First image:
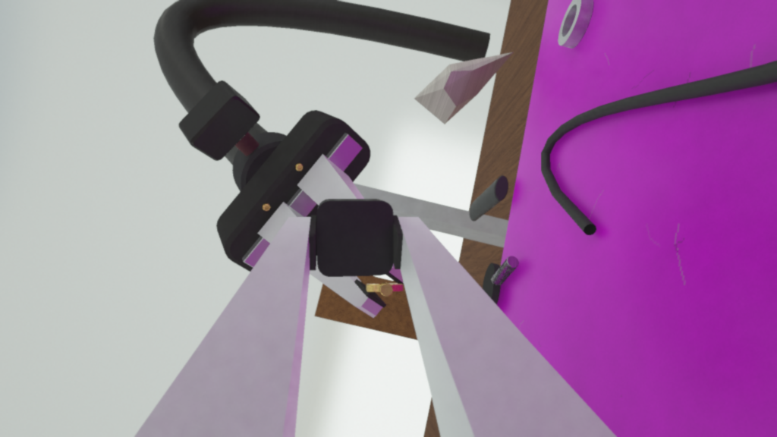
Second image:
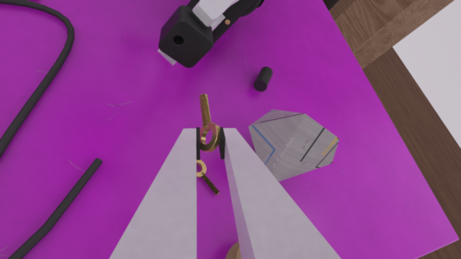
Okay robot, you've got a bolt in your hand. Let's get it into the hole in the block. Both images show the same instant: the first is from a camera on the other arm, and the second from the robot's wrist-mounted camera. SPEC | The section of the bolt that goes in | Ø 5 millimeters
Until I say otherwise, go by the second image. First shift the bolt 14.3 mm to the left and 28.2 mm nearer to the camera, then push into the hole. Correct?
Not yet. Swing the bolt's back end 5° to the left and 12° nearer to the camera, pivoting on its tip. Then make that move, and guide it straight in.
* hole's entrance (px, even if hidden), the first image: (352, 217)
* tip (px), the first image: (386, 289)
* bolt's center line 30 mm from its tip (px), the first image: (384, 287)
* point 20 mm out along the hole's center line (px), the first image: (348, 213)
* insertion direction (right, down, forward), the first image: [0.14, 0.08, -0.99]
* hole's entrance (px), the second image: (178, 40)
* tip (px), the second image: (203, 95)
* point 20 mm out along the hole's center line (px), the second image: (176, 62)
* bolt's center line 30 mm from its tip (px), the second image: (209, 141)
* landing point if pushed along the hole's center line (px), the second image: (202, 83)
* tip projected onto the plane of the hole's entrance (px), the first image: (391, 297)
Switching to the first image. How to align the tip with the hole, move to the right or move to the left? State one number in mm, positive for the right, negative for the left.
-13.6
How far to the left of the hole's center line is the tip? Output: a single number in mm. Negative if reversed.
-13.6
